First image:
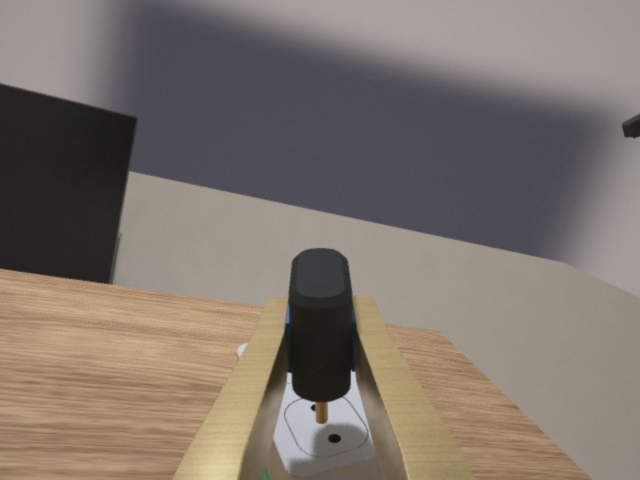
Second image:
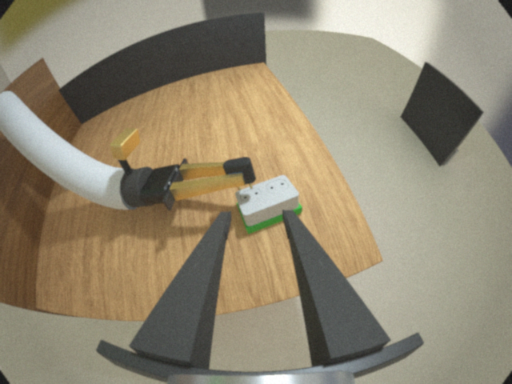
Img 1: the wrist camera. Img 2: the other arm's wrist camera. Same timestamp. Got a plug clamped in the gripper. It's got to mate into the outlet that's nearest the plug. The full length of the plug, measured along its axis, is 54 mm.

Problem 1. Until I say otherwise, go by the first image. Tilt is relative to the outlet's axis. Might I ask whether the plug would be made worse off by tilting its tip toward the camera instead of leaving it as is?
No
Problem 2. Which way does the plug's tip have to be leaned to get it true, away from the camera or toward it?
Toward
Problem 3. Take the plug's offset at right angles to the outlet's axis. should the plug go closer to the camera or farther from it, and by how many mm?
farther from the camera, 5.7 mm
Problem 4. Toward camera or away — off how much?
5.7 mm toward the camera.
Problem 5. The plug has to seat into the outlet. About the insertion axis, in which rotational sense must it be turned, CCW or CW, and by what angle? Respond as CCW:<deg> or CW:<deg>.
CCW:20.7
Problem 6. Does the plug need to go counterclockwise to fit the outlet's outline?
Yes
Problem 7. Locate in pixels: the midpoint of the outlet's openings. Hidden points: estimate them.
[325, 422]
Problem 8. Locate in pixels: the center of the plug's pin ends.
[321, 402]
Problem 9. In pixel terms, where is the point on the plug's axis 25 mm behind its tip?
[320, 345]
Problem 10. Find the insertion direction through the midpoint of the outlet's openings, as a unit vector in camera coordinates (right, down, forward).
[0.01, 0.94, 0.33]
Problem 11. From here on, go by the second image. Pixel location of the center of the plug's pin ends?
[245, 189]
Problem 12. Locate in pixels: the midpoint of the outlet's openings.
[250, 195]
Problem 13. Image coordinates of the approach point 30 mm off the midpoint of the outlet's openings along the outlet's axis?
[247, 181]
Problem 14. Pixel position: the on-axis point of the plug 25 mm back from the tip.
[241, 177]
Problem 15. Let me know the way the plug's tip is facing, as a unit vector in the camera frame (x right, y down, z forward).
[0.22, 0.69, 0.69]
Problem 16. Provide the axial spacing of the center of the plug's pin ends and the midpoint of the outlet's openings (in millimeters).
13.9
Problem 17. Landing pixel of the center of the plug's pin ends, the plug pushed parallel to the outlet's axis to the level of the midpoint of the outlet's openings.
[247, 195]
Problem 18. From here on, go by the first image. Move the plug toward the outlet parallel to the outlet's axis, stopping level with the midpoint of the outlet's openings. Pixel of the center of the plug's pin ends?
[321, 432]
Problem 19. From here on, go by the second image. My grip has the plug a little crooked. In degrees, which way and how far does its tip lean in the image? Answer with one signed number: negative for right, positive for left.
-3.3°
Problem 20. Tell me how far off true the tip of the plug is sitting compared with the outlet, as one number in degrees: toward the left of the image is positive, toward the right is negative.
-3.3°
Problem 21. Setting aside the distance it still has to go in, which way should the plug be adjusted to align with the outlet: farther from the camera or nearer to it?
Nearer
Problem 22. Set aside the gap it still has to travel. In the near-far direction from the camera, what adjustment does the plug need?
Move it nearer the camera.
